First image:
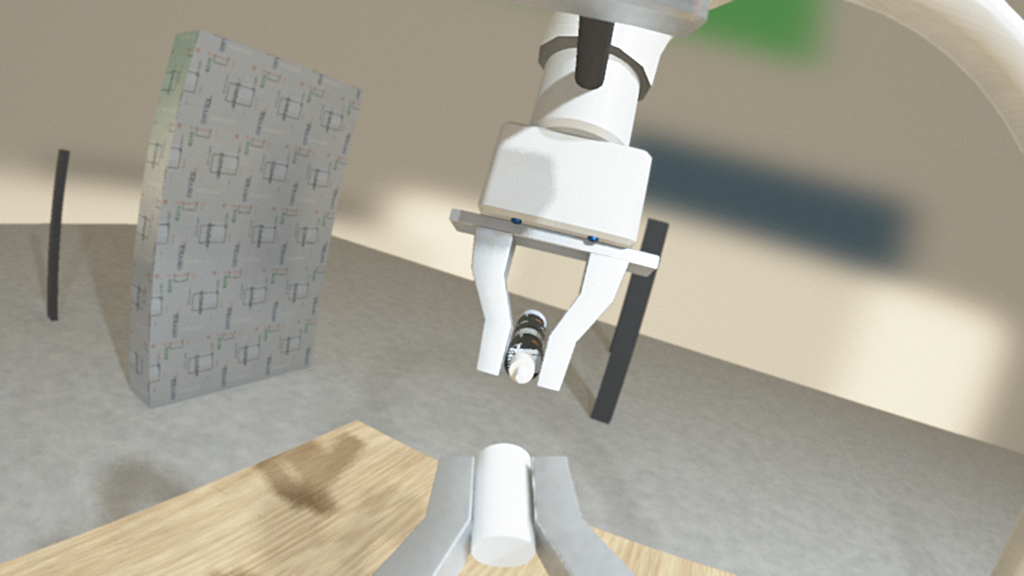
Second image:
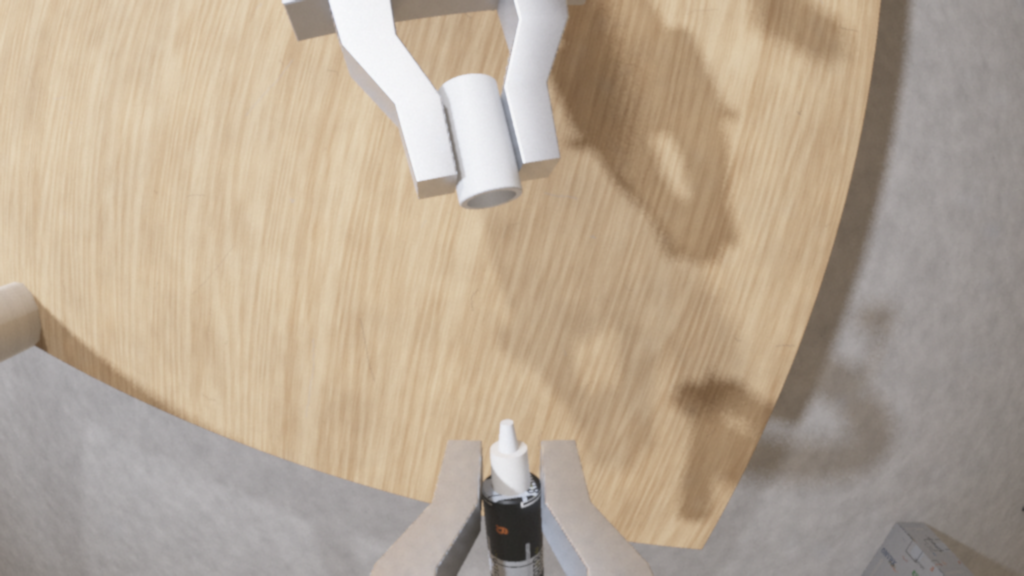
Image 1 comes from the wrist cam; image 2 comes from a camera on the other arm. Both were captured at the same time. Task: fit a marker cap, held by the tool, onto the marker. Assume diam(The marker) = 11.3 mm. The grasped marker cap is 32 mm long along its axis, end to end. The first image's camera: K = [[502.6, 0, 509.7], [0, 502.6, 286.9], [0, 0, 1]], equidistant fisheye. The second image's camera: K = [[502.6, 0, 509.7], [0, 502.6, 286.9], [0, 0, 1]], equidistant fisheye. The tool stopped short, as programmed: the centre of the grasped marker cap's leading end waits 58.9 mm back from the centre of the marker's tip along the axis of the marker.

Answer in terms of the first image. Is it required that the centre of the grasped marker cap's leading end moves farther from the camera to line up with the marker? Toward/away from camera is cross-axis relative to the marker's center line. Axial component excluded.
no
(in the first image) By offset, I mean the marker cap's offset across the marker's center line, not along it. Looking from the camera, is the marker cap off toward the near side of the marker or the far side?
Far side
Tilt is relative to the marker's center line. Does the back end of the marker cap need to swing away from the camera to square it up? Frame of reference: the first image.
No
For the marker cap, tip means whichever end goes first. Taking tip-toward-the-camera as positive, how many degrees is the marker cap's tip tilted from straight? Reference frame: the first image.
19 degrees
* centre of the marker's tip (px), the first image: (520, 377)
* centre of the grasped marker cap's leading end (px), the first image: (503, 461)
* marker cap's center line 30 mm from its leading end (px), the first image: (503, 544)
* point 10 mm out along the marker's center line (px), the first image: (518, 385)
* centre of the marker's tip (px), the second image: (506, 422)
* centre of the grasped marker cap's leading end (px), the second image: (491, 199)
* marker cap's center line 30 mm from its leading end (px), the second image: (468, 97)
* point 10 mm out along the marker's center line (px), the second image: (504, 389)
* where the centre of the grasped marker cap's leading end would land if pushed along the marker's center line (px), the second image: (505, 408)
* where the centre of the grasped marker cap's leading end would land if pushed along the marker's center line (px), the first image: (517, 396)
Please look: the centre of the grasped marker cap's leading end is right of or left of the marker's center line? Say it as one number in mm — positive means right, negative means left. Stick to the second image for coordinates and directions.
-0.3
